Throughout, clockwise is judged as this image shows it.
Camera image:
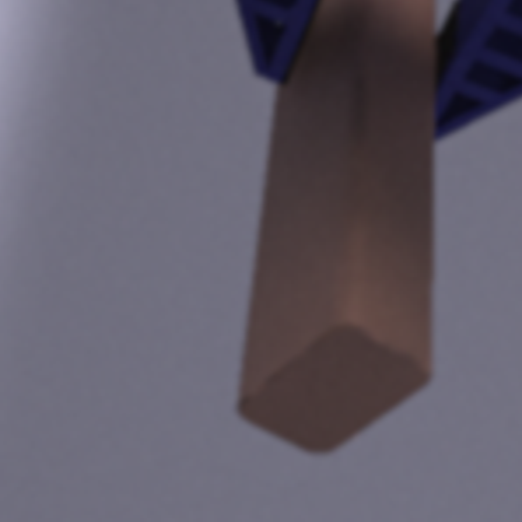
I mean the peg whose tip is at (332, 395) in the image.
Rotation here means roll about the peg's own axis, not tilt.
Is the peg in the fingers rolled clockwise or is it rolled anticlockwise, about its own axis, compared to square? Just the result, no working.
clockwise

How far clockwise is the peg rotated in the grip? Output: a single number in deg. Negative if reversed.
19

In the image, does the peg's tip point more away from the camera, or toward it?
toward
